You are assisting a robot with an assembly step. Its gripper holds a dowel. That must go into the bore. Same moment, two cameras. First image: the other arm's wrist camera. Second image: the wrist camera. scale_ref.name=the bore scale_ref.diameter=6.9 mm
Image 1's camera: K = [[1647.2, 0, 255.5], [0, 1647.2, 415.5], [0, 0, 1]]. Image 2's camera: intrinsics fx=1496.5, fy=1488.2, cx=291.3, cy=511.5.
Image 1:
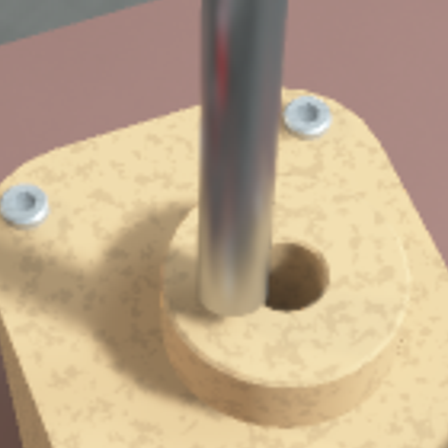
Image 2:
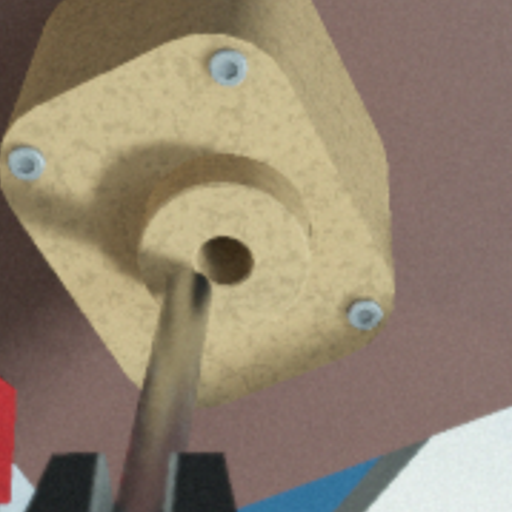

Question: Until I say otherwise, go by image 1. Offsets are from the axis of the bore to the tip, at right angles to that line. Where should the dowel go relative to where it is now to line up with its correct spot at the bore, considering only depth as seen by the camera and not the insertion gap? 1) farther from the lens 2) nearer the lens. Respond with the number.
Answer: 1
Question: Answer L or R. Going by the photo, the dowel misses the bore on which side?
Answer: L
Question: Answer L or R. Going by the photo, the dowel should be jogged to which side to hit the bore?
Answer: R
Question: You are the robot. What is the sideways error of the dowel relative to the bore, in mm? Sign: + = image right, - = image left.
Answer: -4 mm
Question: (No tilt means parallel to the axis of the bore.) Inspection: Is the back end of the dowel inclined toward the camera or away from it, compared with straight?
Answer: The back end is inclined 9° away from the camera.
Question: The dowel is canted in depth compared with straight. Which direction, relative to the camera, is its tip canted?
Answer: Toward the camera
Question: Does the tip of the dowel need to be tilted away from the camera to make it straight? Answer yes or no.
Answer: yes
